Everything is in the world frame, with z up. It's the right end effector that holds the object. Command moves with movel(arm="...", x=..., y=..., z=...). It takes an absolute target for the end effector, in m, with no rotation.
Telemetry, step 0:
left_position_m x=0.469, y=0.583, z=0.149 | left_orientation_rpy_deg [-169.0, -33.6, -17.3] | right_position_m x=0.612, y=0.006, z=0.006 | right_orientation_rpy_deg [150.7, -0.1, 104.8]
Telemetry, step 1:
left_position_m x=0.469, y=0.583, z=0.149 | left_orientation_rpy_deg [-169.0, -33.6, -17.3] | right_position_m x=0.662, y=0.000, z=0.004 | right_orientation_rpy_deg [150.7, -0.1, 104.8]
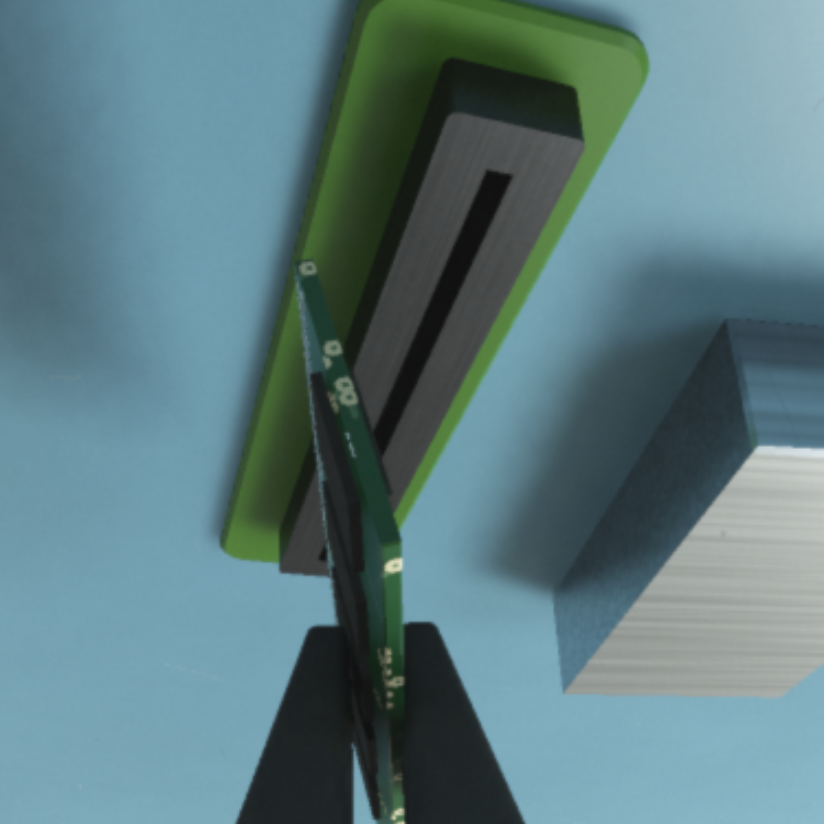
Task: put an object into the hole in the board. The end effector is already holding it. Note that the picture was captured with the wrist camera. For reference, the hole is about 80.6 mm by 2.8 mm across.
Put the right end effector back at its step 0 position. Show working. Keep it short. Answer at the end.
Now at x=0.662, y=0.000, z=0.004
Move by x=-0.050, y=0.006, z=0.002
x: 0.662 - 0.050 = 0.612
y: 0.000 + 0.006 = 0.006
z: 0.004 + 0.002 = 0.006
Answer: movel(arm="right", x=0.612, y=0.006, z=0.006)

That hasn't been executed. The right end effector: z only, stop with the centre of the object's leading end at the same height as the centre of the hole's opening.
movel(arm="right", x=0.662, y=0.000, z=-0.016)
